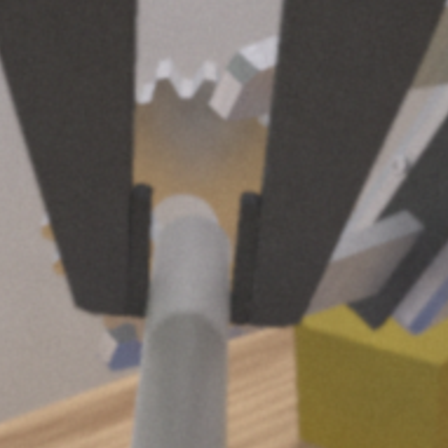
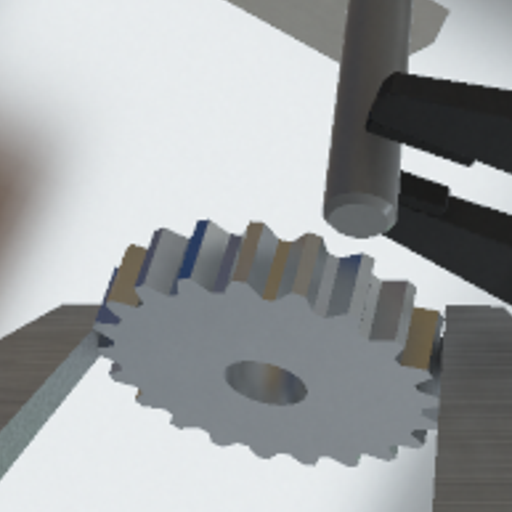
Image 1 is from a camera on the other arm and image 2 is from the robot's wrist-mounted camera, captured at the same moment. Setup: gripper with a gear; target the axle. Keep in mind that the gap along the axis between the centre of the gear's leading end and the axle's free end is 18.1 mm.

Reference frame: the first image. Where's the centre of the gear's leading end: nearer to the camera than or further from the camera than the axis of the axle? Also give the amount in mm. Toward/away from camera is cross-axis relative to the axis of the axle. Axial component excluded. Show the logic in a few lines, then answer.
The first image: leading end at [183, 227], axle at [193, 244]
The second image: leading end at [280, 327], axle at [358, 221]
Let g be the gap along the axis, d the offset away from the first image's camera, and s the offset to the right in the first image
s ≈ -1.6 mm
In the first image it looks 2.6 mm out along the axis: 0.55 g - 0.84 d - 0.01 s = 2.6
In the second image it looks 14.7 mm out along the axis: 0.82 g - 0.12 d - 0.56 s = 14.7
Solving: g = 18.1 mm, d = 8.8 mm
So: further, 8.8 mm
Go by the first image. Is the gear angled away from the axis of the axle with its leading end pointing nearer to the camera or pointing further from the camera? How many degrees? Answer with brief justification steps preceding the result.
Leading end at [183, 227]
10 mm back along its center line: [185, 201]
If it were straight, that would be at [186, 194]
The difference has a component of 6.6 px further from the camera
At about 5.38 px/mm, that's 6.6 / 5.38 = 1.2 mm
Its rear end leans asin(1.2 / 10) = 7° that way, so its leading end points nearer to the camera
So: nearer, 7 deg
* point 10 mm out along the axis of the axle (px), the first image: [195, 206]
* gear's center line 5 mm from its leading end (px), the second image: [271, 360]
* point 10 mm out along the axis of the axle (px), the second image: [352, 282]
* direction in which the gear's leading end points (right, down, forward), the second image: [0.15, -0.80, 0.58]
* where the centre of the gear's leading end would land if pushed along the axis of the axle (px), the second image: [294, 214]
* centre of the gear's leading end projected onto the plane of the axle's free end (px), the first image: [177, 295]
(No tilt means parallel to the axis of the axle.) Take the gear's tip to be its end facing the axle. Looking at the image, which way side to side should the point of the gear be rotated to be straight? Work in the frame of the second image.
Left
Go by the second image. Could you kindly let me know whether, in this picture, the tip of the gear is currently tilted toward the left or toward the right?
The tip is tilted toward the right.
